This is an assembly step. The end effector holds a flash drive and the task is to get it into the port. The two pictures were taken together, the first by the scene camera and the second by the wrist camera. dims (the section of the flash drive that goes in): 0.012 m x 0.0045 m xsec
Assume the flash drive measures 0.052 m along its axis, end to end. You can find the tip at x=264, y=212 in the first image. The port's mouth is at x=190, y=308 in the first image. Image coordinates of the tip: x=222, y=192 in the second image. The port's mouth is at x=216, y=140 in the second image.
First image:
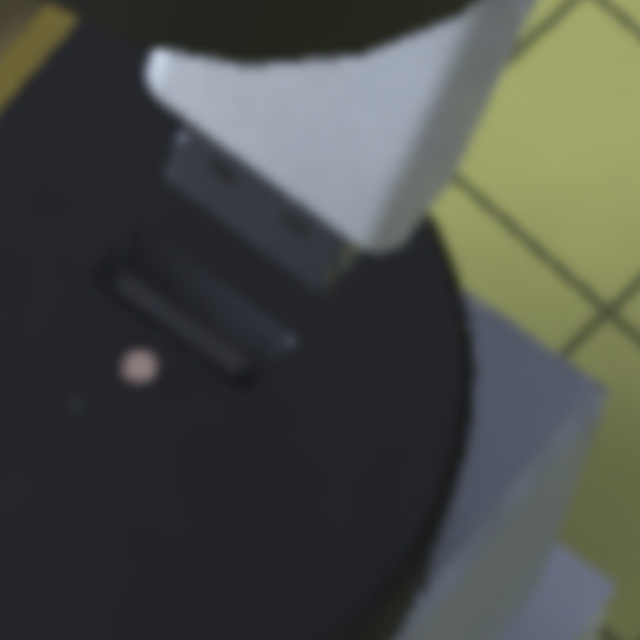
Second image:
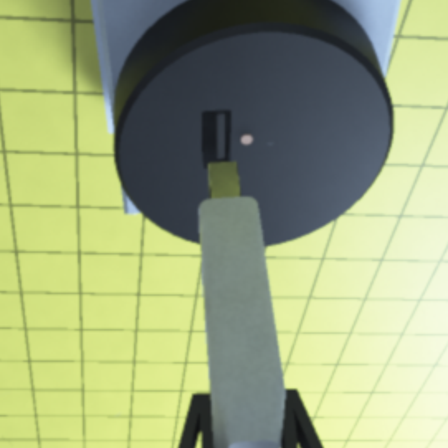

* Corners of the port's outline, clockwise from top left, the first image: x=134, y=222, x=295, y=337, x=247, y=394, x=85, y=278
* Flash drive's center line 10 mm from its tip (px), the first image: x=294, y=140
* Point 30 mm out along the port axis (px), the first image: x=239, y=82
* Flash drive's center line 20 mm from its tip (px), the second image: x=232, y=279
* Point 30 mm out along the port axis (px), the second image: x=230, y=265
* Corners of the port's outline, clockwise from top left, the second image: x=201, y=111, x=231, y=109, x=230, y=167, x=202, y=168
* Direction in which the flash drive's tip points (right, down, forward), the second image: [-0.02, -0.76, 0.64]
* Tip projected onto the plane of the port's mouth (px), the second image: x=215, y=124
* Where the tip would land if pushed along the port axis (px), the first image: x=235, y=336
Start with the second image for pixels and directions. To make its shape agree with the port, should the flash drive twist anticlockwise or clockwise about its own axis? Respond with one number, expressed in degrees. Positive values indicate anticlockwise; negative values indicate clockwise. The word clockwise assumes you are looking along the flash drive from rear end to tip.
-0.8
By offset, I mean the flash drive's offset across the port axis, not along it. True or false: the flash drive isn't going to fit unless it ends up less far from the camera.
False
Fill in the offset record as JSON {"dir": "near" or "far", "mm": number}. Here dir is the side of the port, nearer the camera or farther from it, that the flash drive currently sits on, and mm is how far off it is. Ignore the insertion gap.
{"dir": "near", "mm": 3}
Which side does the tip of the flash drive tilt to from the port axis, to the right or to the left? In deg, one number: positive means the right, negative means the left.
+0.4
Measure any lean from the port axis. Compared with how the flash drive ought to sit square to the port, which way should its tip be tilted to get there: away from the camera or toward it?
Toward it
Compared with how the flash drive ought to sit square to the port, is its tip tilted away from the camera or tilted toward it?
Away from the camera
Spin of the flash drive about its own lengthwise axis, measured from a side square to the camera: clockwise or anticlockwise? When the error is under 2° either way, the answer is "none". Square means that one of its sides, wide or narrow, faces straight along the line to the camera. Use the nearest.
Clockwise
